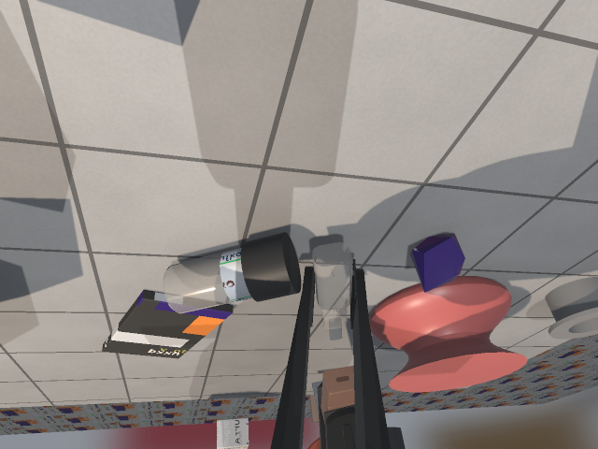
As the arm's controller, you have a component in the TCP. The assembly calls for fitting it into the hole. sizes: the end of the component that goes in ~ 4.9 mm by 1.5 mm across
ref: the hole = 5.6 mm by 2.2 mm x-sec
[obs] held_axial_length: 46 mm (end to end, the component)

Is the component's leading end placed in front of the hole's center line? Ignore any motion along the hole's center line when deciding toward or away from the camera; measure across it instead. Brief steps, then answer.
Tip at (336, 338), hole at (342, 378)
Gap along the axis ≈ 21.2 mm
Pushed straight in, it lands at (333, 370)
Its miss has a component of 7.2 px away from the viewer
Scale that way ≈ 2.14 px/mm
Offset = 7.2 / 2.14 = 3.4 mm
Answer: no
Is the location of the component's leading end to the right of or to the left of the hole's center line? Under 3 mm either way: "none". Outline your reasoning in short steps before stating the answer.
Tip at (336, 338), hole at (342, 378)
Gap along the axis ≈ 21.2 mm
Pushed straight in, it lands at (333, 370)
Its miss has a component of 10.0 px to the left
Scale that way ≈ 2.43 px/mm
Offset = 10.0 / 2.43 = 4.1 mm
Answer: left
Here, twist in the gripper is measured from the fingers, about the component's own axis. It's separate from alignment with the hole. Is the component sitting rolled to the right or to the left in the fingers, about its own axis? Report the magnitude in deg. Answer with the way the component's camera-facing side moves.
right, 13 deg
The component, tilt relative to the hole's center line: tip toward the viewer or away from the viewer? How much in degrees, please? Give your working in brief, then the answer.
If it were straight, the component would be seen about 38° from end-on
It's seen about 34° from end-on
Its rear end leans 38 - 34 = 4° toward the viewer, so its tip points away from the viewer
Answer: away, 4 deg
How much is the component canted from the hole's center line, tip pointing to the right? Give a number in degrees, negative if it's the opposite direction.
4
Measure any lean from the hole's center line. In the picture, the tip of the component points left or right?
right
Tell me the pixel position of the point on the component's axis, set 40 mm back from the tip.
(332, 266)
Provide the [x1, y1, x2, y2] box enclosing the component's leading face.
[329, 335, 342, 340]
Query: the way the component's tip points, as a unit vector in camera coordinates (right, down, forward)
[0.08, 0.76, 0.64]
